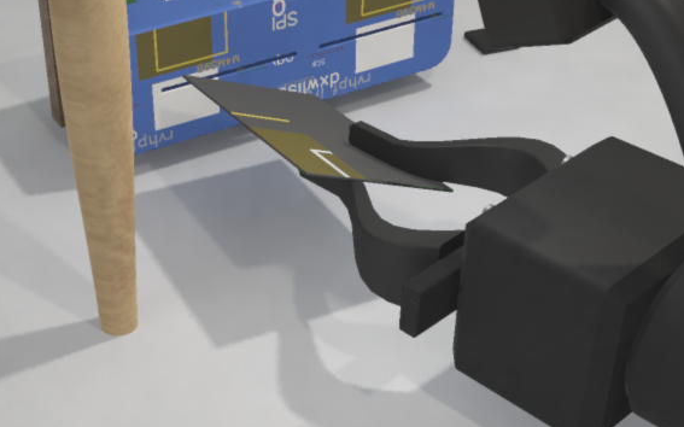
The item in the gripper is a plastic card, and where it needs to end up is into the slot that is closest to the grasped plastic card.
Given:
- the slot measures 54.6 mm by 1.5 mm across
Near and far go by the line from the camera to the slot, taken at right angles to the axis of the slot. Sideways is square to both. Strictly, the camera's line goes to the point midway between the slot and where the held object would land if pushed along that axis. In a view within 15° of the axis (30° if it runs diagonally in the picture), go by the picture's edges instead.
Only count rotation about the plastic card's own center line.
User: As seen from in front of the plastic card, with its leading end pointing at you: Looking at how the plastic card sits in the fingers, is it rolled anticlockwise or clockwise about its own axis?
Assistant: Anticlockwise
